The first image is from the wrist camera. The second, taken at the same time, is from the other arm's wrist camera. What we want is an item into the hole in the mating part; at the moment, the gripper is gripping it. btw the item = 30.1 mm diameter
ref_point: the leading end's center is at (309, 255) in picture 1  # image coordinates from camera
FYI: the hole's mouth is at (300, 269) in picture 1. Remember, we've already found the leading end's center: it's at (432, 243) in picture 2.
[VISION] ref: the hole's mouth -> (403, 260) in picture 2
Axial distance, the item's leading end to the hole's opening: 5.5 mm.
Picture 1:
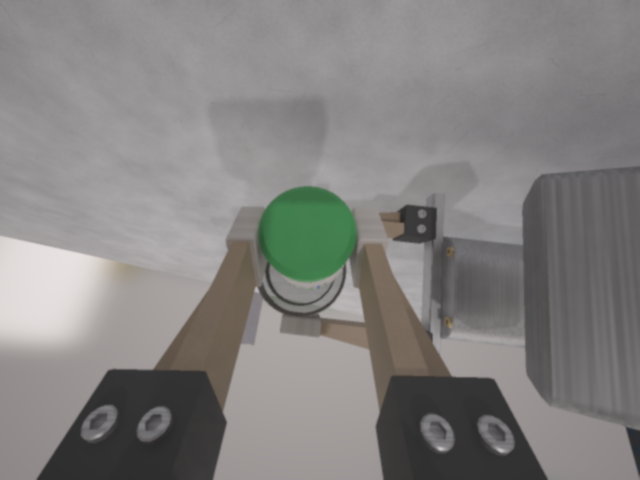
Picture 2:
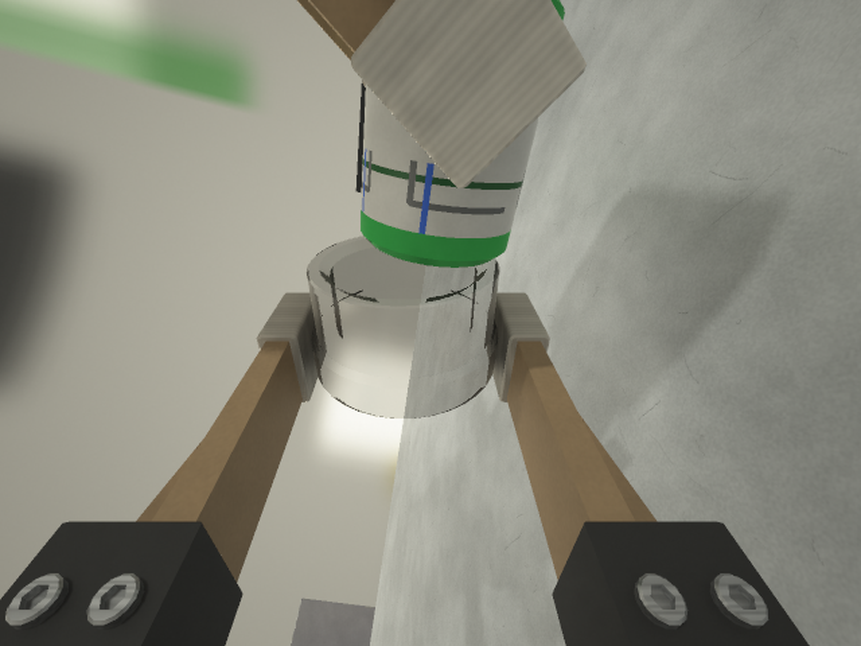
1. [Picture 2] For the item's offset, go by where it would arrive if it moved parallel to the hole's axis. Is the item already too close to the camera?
Yes

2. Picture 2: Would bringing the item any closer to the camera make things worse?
Yes

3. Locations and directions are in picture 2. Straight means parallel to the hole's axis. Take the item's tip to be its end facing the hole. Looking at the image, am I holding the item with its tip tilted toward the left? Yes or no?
Yes

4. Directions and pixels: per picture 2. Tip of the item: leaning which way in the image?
Left

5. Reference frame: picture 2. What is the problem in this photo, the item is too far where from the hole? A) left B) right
B

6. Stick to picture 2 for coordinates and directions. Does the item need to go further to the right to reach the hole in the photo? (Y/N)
N

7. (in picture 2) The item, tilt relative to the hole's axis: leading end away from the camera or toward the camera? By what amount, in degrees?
toward, 1°
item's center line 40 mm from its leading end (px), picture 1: (307, 229)
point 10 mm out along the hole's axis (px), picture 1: (299, 268)
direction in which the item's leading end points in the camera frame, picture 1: [0.02, 0.28, 0.96]
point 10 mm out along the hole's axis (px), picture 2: (402, 216)
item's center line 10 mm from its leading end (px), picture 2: (439, 194)
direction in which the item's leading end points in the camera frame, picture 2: [-0.12, 0.87, 0.48]
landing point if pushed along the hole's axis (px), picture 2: (431, 267)
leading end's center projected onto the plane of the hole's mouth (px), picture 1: (310, 256)

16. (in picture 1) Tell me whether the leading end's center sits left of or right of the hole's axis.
right

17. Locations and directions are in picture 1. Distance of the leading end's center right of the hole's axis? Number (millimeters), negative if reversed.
+4.6
